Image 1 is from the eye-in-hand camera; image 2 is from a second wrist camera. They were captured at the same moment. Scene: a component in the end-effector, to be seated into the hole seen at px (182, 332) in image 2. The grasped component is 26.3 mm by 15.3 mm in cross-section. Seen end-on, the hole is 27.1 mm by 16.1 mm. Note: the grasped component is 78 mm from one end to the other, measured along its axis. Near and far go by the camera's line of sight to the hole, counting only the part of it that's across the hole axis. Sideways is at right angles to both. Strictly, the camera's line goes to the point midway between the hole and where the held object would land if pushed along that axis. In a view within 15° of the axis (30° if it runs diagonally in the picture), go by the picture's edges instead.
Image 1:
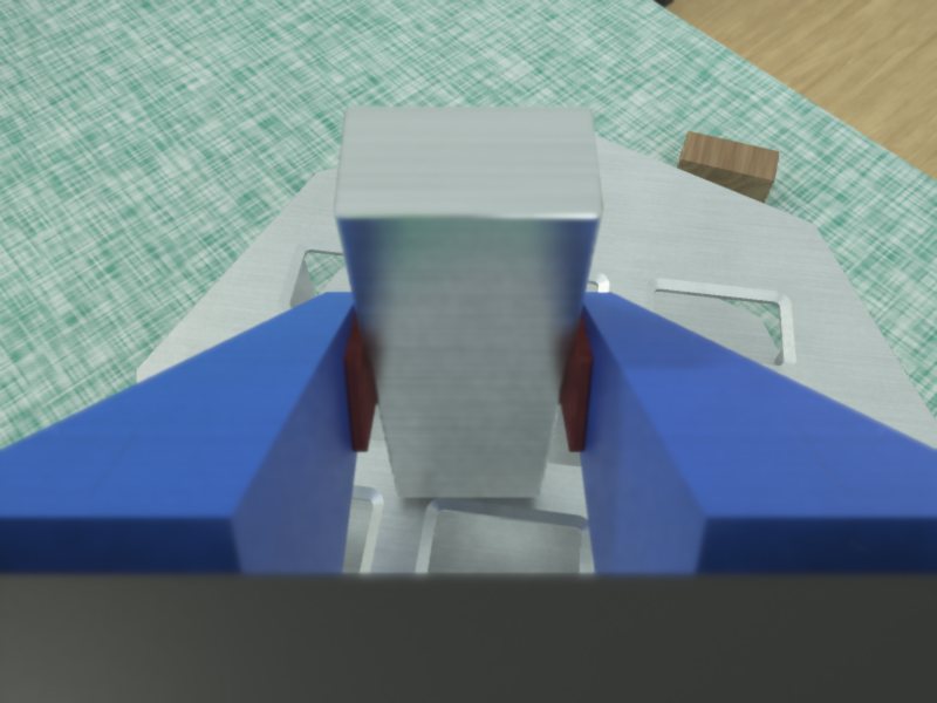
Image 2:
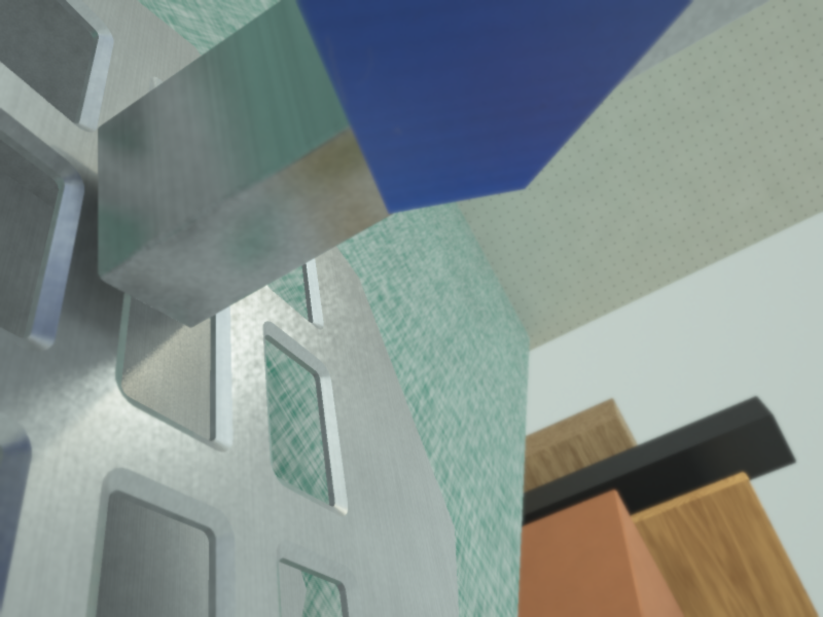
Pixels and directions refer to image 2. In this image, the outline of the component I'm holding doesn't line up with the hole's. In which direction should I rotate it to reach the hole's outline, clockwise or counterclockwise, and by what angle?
Clockwise, 8°.
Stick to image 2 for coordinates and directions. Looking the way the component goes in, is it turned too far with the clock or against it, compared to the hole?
Against it
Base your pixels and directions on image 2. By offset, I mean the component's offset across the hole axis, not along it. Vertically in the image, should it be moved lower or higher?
Lower
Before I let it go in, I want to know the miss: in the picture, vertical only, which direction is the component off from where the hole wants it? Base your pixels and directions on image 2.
Up
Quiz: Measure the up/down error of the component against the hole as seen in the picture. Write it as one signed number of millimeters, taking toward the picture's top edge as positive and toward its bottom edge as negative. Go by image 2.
+14 mm
